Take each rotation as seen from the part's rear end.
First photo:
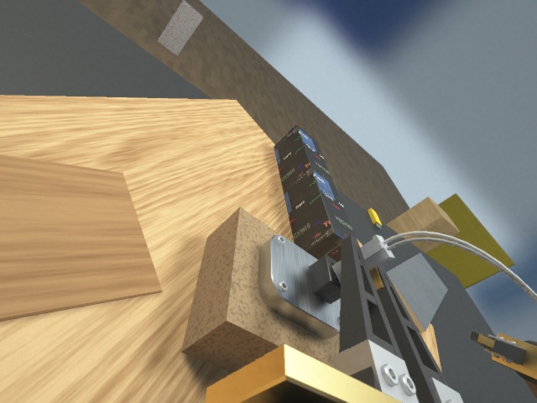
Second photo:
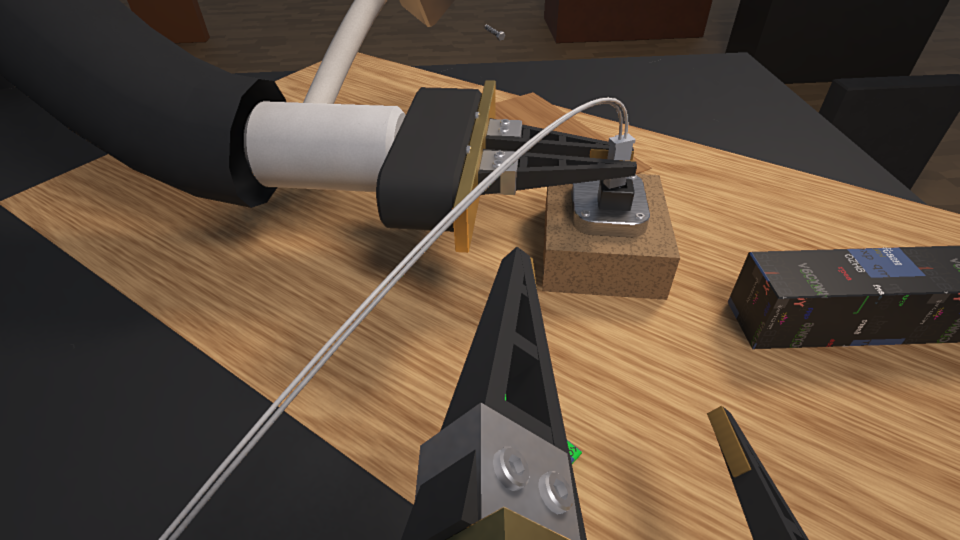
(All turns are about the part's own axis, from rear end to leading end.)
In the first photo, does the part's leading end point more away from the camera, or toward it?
Away
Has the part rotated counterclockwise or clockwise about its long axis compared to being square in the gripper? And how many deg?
27° counterclockwise
